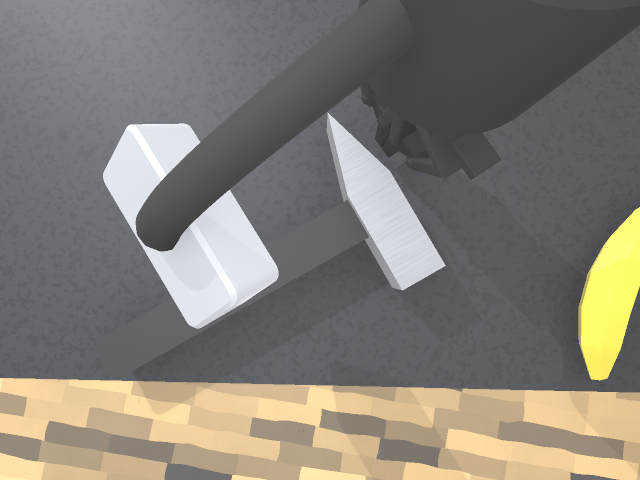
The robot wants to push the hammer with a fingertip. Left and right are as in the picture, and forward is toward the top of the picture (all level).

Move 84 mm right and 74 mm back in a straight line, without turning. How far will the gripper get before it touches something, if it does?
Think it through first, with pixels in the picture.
Path of the gripper's tip: (394, 139) to (542, 265)
Height above the table: 14 mm to 14 mm
Nothing is in the way.
Answer: All the way
